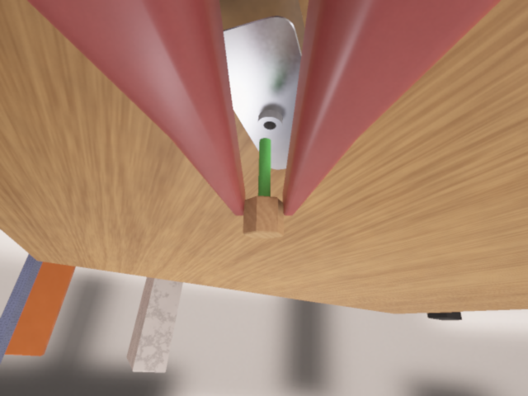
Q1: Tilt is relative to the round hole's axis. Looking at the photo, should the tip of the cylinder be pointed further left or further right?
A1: It should be pointed further right.
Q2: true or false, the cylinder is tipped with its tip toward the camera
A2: true
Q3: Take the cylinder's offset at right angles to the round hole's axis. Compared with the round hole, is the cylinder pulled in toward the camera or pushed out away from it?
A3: Pulled in
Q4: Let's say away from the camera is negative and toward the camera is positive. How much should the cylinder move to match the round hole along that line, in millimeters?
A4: -2.7 mm
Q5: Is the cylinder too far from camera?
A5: No
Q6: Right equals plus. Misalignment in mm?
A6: -1.6 mm
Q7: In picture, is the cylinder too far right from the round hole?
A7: No
